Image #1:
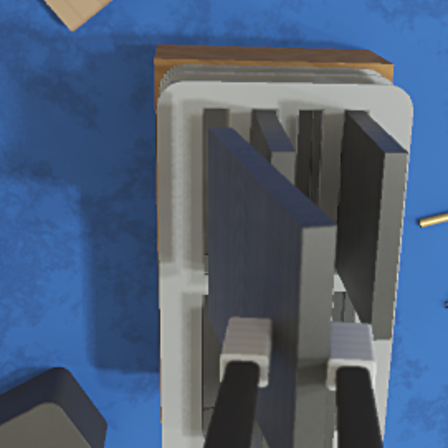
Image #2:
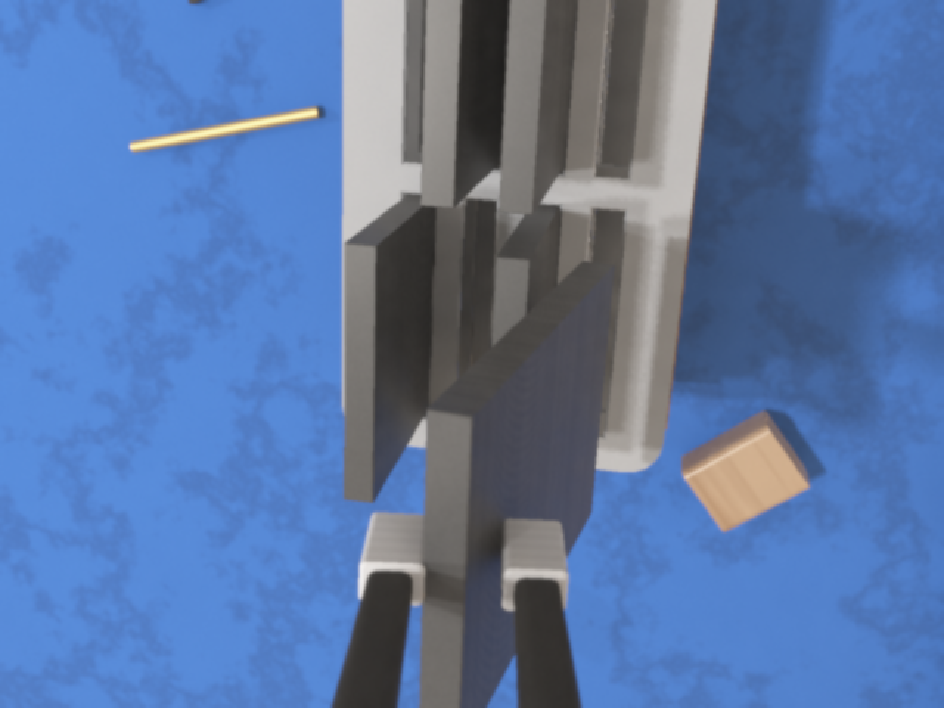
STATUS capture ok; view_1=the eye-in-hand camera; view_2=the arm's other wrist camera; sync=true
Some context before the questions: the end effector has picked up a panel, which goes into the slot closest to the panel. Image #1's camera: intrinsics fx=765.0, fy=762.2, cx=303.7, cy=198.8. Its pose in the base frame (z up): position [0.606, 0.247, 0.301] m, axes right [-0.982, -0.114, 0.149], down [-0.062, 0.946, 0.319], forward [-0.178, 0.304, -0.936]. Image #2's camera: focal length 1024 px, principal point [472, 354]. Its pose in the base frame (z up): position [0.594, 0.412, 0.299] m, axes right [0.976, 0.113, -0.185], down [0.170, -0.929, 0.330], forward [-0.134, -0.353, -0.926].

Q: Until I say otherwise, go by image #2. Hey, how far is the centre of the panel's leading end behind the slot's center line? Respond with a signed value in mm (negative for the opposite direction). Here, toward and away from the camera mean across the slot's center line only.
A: 2.9
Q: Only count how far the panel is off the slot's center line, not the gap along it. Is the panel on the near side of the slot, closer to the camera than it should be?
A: No
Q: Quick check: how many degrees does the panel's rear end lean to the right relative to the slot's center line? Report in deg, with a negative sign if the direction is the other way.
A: -10
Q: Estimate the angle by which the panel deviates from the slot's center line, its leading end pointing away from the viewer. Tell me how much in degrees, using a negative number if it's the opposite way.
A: -2
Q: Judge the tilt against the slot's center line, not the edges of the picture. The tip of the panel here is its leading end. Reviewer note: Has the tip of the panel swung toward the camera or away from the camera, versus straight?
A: The tip has swung 2° toward the camera.
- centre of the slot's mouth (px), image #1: [216, 195]
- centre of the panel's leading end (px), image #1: [219, 224]
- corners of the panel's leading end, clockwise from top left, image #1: [208, 127], [231, 127], [229, 313], [207, 315]
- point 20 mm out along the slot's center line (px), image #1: [218, 215]
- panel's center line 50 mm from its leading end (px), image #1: [264, 293]
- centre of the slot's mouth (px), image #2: [598, 327]
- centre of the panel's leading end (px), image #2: [587, 391]
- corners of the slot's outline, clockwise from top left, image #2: [591, 208], [625, 211], [603, 438], [572, 434]
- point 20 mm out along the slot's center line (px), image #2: [591, 353]
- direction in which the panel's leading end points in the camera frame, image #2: [0.35, -0.32, 0.88]
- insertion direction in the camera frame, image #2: [0.18, -0.33, 0.93]
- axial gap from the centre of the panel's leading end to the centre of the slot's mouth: 36.7 mm
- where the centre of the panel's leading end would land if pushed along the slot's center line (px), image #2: [599, 339]
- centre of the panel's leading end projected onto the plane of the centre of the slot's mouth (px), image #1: [214, 187]
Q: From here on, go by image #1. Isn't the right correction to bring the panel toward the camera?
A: No
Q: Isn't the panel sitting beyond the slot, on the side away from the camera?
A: No
